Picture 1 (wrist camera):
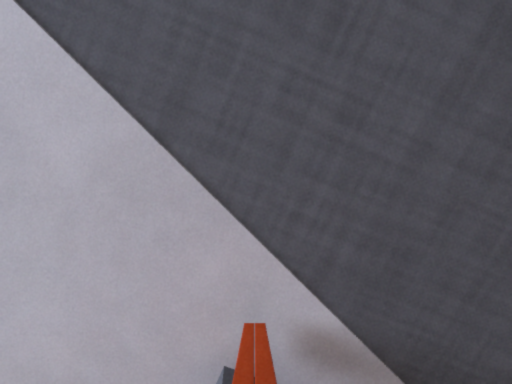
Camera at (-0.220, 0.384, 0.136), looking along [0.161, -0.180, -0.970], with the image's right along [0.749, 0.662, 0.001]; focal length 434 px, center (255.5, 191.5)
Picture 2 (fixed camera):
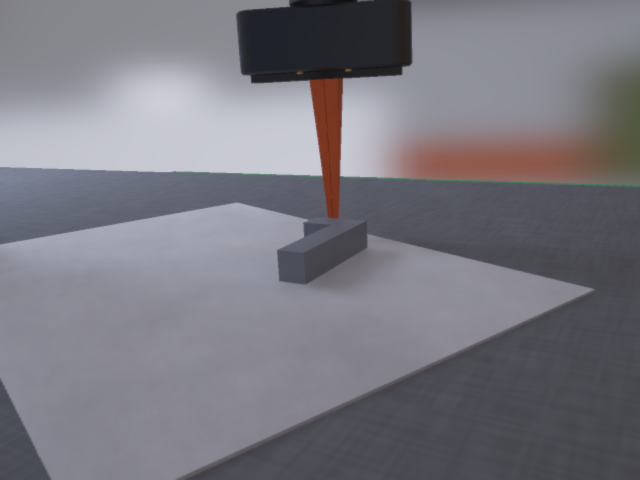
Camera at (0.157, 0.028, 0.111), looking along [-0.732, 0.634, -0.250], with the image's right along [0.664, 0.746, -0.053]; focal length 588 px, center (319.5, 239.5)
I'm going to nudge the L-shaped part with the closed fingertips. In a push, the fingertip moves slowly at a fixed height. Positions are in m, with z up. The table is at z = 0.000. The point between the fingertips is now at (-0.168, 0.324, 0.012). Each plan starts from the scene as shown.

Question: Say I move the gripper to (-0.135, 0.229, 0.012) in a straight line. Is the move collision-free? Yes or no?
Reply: No

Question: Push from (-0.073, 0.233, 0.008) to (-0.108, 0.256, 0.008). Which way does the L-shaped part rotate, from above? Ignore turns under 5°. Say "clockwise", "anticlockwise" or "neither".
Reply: clockwise

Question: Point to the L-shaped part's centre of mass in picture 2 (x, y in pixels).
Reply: (325, 245)
